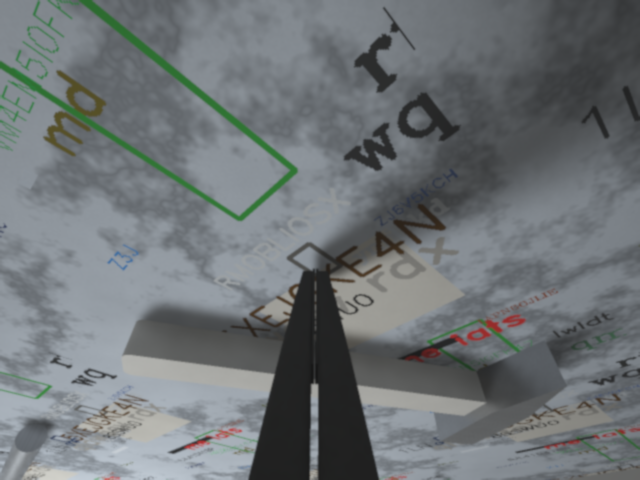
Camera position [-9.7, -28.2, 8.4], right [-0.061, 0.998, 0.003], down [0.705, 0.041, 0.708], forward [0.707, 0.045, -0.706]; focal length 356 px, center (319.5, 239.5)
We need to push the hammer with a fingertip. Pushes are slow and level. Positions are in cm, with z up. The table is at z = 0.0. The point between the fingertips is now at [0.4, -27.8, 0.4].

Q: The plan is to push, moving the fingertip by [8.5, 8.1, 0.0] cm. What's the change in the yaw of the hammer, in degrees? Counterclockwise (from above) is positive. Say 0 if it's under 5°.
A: 17
